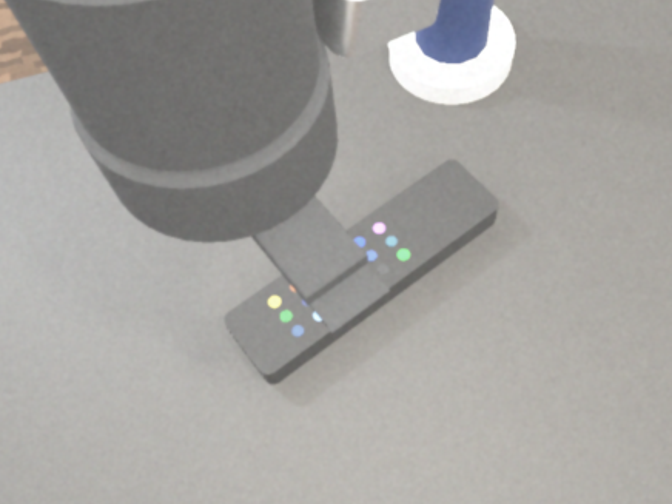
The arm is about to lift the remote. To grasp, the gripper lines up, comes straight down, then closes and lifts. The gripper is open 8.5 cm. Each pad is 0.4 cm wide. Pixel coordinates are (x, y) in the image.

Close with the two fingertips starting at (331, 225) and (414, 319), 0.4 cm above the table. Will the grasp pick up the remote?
Yes.
